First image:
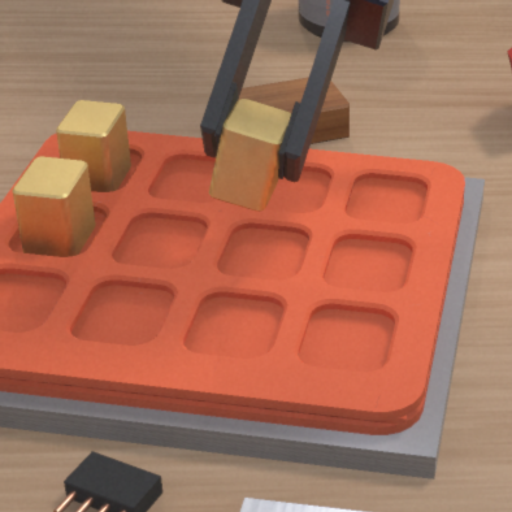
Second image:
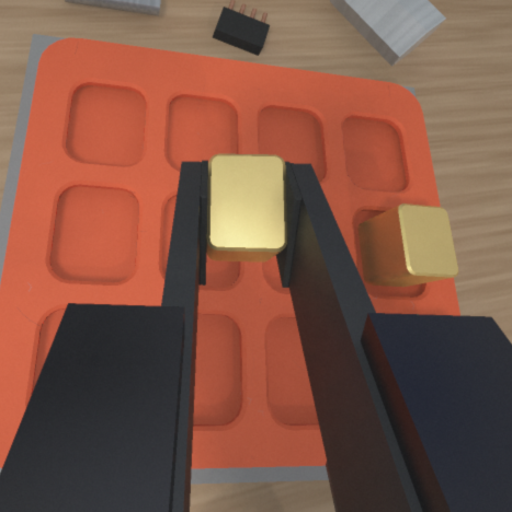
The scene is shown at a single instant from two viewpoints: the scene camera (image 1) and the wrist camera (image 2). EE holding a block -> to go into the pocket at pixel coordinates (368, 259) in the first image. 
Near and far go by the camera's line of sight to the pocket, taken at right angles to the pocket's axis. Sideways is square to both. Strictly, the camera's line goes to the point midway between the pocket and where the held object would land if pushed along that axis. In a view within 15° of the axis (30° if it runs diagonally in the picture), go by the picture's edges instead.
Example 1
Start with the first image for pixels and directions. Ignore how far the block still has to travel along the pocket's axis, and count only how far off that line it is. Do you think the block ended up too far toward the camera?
No

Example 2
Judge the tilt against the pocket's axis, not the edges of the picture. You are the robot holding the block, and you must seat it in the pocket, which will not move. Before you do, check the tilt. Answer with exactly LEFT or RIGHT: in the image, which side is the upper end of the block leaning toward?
RIGHT

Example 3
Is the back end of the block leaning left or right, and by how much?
Right, 14°

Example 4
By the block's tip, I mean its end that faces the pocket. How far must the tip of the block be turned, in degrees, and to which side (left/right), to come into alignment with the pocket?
14 degrees, right

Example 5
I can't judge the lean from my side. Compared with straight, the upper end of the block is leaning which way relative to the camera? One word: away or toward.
away

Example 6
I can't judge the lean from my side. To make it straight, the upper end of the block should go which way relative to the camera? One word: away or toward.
toward

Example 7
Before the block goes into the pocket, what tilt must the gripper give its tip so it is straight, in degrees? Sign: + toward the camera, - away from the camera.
-2°

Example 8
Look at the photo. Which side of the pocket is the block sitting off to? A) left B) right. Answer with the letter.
A

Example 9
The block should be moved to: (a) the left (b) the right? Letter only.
b

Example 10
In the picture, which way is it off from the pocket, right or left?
left
